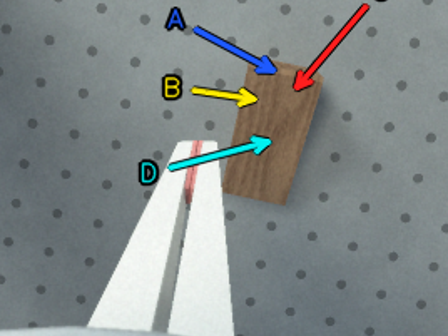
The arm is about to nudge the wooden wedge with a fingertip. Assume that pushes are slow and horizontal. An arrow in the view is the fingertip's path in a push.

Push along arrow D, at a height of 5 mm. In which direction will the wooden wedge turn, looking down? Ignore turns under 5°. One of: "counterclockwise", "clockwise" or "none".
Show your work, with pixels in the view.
The push goes from (170, 167) to (267, 141).
In the view, it goes mostly right.
The center of mass is at (272, 117).
The push's line passes below the center of mass.
Pushing right, below the center of mass, turns it counterclockwise.
Answer: counterclockwise
